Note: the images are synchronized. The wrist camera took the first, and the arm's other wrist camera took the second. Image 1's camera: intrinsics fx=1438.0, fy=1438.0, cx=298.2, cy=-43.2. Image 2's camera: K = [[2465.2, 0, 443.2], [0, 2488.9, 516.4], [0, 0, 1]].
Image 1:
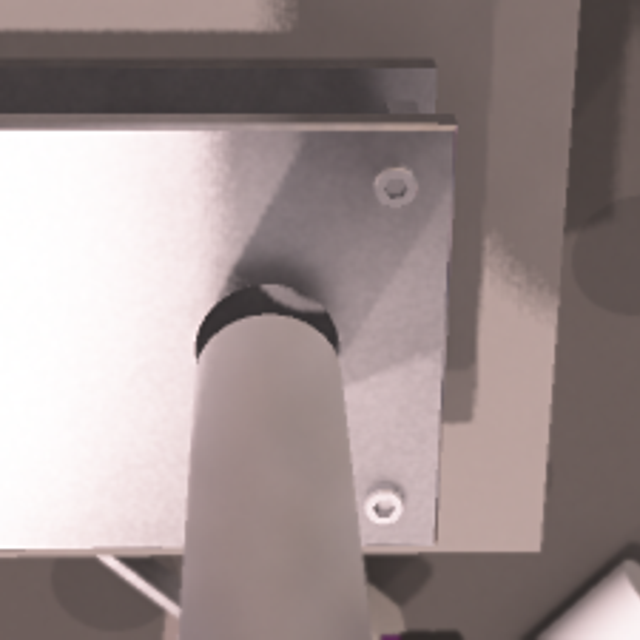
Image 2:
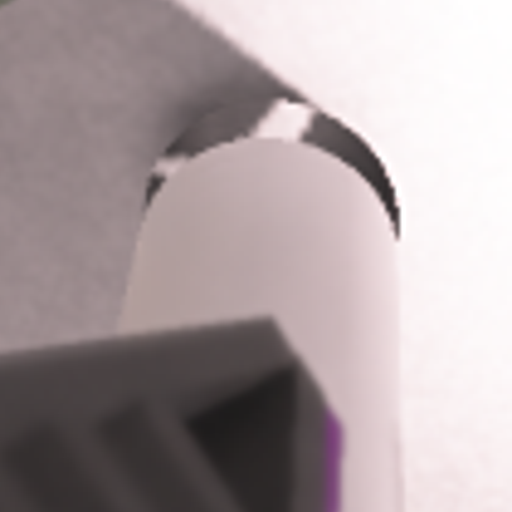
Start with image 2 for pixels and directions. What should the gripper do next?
It's lined up and straight, so guide it straight in.
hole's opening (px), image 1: (267, 349)
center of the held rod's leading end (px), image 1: (268, 380)
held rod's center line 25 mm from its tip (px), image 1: (273, 571)
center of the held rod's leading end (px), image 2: (267, 262)
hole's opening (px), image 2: (271, 224)
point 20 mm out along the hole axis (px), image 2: (255, 392)
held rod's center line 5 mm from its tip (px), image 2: (264, 303)
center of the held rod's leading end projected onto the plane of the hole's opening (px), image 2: (271, 224)
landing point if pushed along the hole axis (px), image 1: (267, 349)
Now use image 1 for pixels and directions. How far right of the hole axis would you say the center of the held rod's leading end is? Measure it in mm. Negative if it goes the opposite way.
0.0
